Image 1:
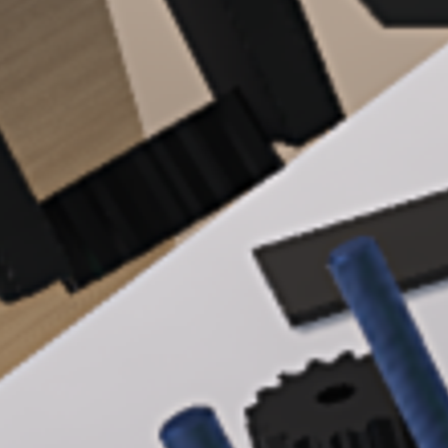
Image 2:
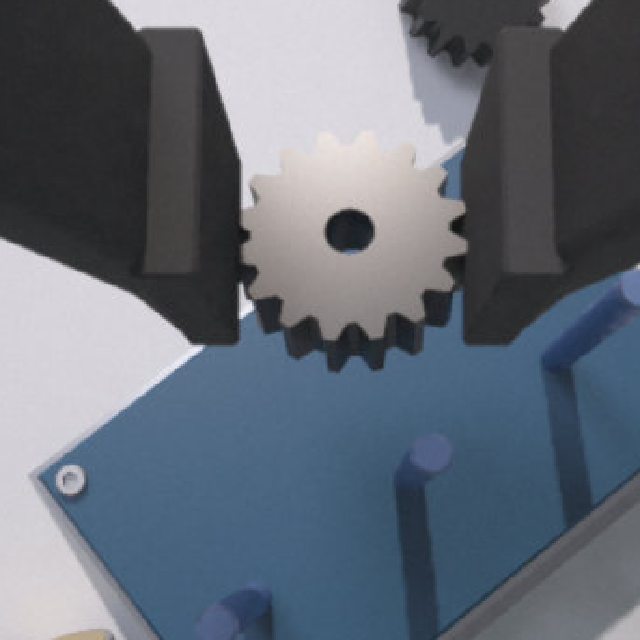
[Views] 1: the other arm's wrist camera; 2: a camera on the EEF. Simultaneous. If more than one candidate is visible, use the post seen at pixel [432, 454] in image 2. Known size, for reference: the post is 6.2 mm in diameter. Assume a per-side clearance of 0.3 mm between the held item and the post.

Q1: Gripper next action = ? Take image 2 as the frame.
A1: Tilt the held item's tail end 11.9° toward the bottom of the picture, pivoting on its leading end. Move the held item 11 mm right and 25 mm toward the bottom of the picture. Then slide it straight on.
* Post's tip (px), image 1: [349, 246]
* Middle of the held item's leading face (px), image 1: [179, 230]
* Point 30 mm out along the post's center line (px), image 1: [237, 19]
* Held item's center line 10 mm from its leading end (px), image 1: [136, 161]
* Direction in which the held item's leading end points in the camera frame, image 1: [0.50, 0.86, 0.11]
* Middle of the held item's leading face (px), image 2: [352, 271]
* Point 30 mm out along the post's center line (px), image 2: [453, 435]
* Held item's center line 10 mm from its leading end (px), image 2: [350, 237]
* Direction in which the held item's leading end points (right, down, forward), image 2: [0.03, 0.34, 0.94]
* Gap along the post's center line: 6 mm
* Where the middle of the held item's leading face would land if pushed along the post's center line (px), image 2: [352, 280]
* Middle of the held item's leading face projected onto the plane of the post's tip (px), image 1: [199, 269]
